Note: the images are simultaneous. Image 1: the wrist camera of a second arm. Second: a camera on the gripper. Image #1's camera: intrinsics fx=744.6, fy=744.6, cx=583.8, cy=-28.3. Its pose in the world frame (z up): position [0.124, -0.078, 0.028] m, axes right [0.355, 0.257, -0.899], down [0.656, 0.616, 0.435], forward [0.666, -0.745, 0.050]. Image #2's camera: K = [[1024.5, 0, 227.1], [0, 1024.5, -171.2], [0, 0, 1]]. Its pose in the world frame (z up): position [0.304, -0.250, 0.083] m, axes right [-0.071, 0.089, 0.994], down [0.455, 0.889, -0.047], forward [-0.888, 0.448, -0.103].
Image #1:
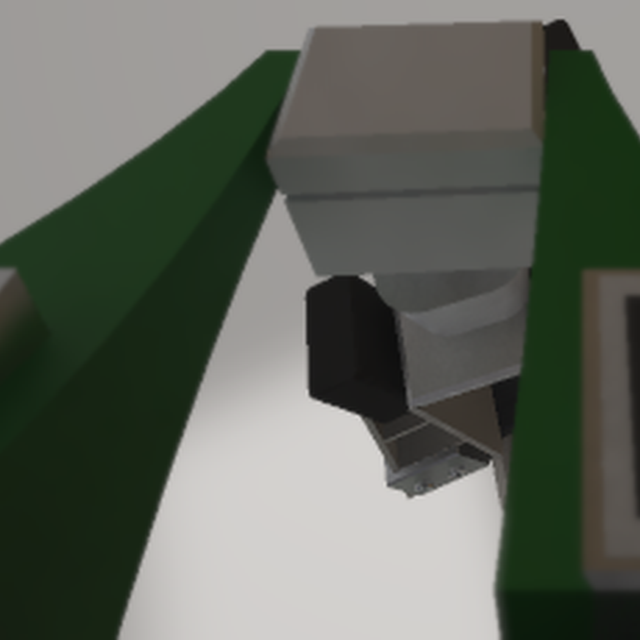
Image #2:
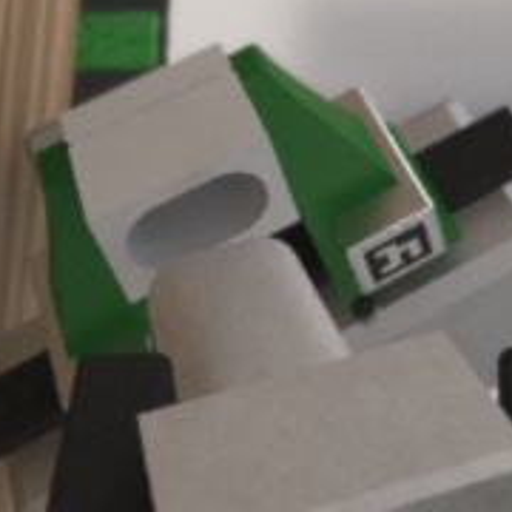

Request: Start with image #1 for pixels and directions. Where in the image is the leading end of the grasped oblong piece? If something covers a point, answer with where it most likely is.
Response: [450, 255]
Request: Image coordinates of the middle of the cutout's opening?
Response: [441, 203]
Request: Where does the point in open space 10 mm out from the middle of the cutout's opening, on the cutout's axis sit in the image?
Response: [449, 245]
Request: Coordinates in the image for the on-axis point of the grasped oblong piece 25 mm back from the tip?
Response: [466, 281]
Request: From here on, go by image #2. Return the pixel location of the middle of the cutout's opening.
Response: [198, 221]
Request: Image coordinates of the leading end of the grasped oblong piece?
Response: [224, 288]
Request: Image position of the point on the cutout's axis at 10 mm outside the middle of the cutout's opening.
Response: [219, 275]
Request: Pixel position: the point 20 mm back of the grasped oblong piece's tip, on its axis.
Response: [261, 379]
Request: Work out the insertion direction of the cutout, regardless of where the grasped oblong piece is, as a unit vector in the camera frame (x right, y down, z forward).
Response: [-0.31, -0.40, 0.86]
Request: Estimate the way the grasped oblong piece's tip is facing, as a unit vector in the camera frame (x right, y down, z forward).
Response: [-0.21, -0.08, 0.97]
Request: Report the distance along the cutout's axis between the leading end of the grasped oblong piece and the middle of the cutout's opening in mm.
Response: 12.0 mm
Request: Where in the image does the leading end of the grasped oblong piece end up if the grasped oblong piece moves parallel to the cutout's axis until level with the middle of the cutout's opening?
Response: [199, 222]
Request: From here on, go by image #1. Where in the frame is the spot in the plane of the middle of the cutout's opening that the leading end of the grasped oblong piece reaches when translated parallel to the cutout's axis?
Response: [440, 205]
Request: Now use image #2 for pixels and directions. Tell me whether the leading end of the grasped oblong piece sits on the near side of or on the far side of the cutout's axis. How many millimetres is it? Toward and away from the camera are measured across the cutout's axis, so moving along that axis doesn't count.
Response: 0.4 mm to the far side
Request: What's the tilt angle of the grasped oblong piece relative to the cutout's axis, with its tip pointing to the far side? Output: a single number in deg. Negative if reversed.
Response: +21
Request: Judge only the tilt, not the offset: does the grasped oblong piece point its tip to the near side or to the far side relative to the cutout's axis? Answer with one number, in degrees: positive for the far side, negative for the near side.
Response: +21
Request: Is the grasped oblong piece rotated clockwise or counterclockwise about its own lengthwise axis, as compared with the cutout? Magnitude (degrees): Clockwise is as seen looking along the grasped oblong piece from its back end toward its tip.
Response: 14° clockwise
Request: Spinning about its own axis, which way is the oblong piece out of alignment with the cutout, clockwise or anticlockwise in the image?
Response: It's out clockwise.
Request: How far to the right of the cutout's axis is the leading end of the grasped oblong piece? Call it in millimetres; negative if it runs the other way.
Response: 0.0
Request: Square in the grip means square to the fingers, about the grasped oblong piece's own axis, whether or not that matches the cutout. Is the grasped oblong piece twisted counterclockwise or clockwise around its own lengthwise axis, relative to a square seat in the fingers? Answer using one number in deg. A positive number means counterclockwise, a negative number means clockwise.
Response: +5
